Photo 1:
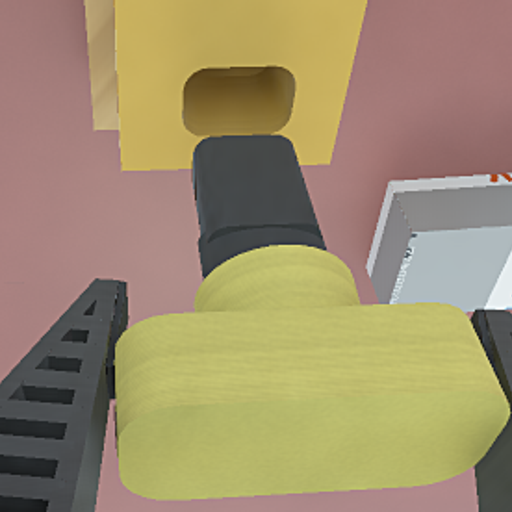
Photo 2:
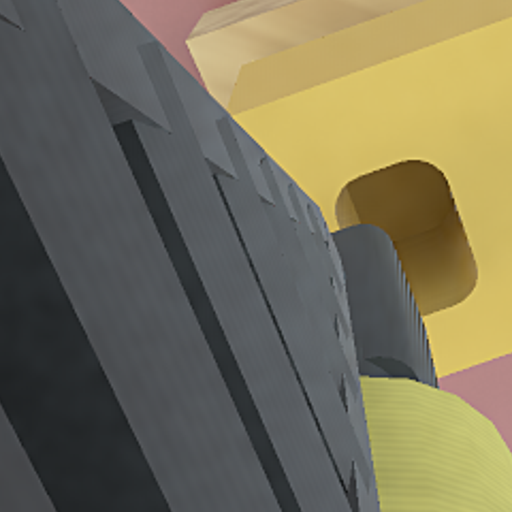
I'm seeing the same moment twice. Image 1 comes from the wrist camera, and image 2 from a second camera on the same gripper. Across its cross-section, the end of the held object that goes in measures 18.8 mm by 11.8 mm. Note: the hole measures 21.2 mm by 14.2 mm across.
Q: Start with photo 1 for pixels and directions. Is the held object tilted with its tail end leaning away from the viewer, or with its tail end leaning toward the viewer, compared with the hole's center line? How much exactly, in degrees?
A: 0°
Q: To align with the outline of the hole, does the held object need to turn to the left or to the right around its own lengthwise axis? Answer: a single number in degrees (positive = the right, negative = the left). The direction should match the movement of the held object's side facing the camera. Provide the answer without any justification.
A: 0
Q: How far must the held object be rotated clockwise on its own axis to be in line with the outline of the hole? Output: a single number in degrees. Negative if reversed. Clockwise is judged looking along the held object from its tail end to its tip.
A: 0
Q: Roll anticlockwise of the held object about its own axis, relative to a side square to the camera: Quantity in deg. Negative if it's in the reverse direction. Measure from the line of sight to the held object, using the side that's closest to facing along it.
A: -17
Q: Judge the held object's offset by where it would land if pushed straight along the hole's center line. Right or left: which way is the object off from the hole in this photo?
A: It's off to the left.
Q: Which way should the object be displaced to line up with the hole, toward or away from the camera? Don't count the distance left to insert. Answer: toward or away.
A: toward
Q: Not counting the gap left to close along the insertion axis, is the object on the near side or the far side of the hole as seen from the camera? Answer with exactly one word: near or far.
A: far
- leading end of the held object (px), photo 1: [241, 161]
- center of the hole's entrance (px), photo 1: [238, 102]
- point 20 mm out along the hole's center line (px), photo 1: [254, 166]
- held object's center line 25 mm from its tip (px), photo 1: [262, 250]
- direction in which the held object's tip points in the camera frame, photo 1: [-0.07, -0.78, 0.63]
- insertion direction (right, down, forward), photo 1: [-0.07, -0.78, 0.63]
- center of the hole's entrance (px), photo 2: [408, 243]
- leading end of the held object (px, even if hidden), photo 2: [359, 299]
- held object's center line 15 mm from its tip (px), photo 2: [366, 380]
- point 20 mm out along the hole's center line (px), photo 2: [429, 334]
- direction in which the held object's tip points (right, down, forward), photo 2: [-0.12, -0.37, 0.92]
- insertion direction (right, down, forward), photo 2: [-0.12, -0.37, 0.92]
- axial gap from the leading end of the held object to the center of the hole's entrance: 8.7 mm
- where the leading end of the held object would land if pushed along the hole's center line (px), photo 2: [355, 262]
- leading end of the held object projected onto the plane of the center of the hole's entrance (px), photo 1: [235, 134]
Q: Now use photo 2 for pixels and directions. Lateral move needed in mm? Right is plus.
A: 6.7 mm
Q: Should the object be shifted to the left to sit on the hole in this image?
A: No
